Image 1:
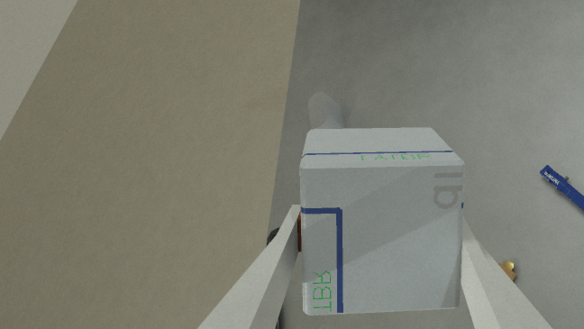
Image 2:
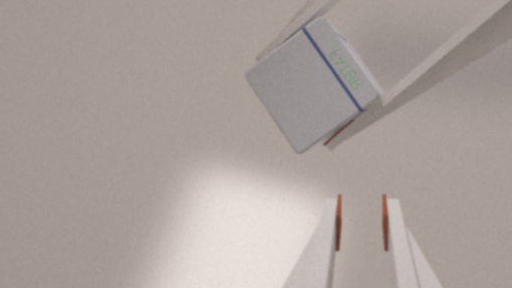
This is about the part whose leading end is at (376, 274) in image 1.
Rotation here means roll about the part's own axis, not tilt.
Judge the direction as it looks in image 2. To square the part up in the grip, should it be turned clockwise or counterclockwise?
counterclockwise
